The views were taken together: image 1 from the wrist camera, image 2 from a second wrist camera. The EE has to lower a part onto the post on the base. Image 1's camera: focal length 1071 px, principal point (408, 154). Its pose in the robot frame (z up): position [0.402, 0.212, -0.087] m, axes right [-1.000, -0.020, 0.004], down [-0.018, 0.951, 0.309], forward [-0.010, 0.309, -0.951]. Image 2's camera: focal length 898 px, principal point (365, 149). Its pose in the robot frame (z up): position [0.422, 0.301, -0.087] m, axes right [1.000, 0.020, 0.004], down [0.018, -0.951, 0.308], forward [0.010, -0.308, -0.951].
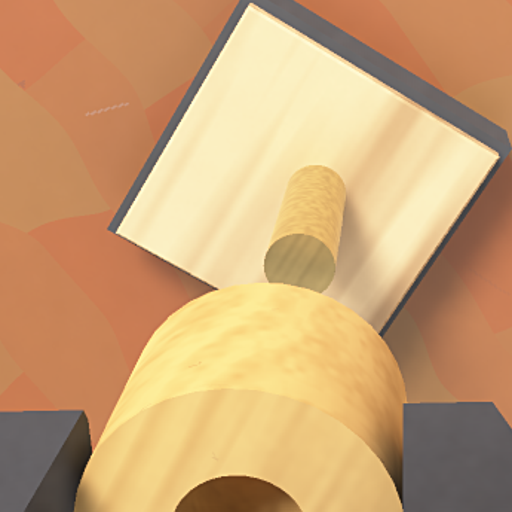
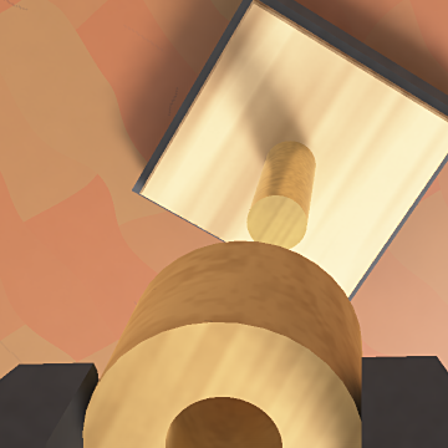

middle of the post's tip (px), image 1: (299, 266)
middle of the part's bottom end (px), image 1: (270, 406)
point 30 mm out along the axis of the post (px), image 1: (264, 423)
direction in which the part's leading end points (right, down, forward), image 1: [0.01, -0.32, 0.95]
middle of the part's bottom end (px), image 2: (246, 346)
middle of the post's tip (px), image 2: (276, 223)
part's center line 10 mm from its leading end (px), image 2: (233, 406)
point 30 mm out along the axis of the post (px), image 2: (247, 349)
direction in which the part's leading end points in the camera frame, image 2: [-0.01, -0.30, 0.95]
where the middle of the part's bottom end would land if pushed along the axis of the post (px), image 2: (274, 228)
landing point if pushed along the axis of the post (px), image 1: (302, 261)

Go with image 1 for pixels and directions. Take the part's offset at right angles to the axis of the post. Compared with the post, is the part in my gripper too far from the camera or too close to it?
It's too close to the camera.

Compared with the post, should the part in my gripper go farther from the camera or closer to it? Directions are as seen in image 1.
It should go farther from the camera.

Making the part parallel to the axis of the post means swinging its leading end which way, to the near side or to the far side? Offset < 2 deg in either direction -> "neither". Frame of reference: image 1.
neither

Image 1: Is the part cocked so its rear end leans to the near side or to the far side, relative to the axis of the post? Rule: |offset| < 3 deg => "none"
none

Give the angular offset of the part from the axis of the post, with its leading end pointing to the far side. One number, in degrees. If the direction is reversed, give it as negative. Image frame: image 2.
1

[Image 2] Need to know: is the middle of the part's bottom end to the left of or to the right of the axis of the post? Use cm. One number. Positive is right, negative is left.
-0.02
